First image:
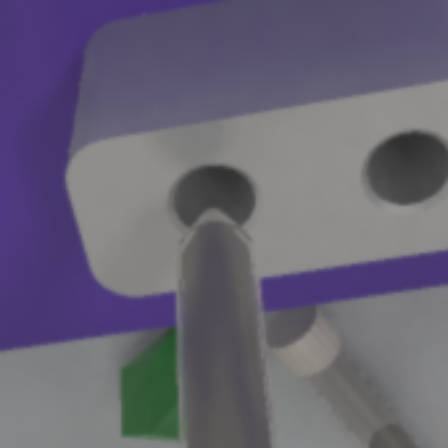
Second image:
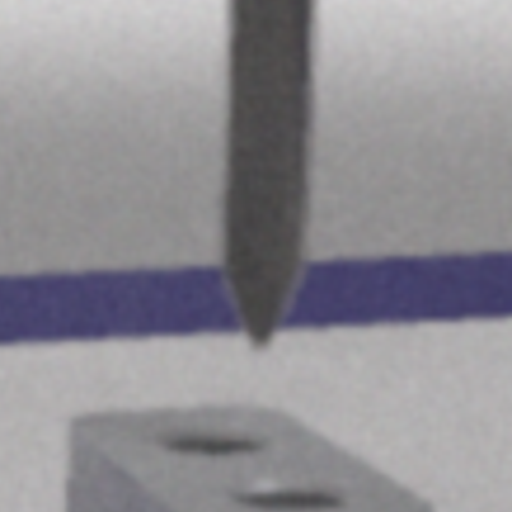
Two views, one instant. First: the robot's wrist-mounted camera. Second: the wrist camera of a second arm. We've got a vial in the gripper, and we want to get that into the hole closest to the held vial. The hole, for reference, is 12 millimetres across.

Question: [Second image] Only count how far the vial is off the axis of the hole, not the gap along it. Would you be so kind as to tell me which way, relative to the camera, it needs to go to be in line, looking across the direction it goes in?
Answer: Toward the camera
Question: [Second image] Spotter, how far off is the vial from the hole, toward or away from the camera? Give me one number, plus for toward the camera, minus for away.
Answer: -1.1 mm
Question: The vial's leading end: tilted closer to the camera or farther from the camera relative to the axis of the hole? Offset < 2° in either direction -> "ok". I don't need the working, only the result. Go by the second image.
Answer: ok
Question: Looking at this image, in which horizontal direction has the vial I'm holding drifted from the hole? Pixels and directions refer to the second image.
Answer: To the right.
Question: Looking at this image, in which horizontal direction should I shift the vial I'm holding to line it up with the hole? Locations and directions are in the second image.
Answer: To the left.
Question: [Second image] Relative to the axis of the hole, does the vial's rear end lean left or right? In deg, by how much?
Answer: 0°
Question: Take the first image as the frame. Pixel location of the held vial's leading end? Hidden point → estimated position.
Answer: (213, 216)
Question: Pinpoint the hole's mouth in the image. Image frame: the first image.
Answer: (214, 204)
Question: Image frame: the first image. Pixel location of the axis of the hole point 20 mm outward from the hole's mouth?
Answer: (217, 285)
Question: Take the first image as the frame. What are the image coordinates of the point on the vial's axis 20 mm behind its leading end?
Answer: (219, 305)
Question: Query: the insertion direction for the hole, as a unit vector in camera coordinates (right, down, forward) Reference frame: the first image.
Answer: [0.02, -0.61, 0.79]
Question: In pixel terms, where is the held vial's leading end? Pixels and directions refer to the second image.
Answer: (259, 346)
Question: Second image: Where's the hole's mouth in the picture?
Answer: (213, 441)
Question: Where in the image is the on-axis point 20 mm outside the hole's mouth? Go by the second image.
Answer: (218, 269)
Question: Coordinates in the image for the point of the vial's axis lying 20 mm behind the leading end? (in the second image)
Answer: (266, 170)
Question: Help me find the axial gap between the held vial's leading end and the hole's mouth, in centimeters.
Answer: 1.10
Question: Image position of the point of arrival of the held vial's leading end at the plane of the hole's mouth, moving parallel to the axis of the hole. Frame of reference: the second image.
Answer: (256, 440)
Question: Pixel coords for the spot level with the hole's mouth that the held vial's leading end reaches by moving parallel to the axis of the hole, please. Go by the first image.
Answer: (211, 174)
